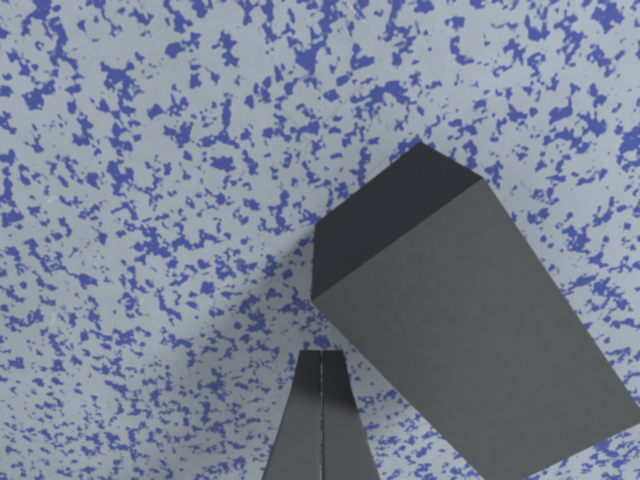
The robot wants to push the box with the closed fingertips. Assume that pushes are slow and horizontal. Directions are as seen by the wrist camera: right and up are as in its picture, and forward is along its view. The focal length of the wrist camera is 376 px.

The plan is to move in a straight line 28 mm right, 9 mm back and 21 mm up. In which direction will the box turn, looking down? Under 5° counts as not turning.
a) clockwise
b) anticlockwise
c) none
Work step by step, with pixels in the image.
The push goes from (321, 364) to (415, 302).
In the image, it goes mostly right.
The center of mass is at (456, 307). Projected to the push's height, it's at (444, 287).
The push's line passes through the center of mass.
Pushing right, through the center of mass, slides it with almost no turn.
Answer: c

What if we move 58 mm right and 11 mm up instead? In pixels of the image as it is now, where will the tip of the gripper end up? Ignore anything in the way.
(505, 330)

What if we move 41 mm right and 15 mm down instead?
(451, 412)

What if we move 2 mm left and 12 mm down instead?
(313, 403)
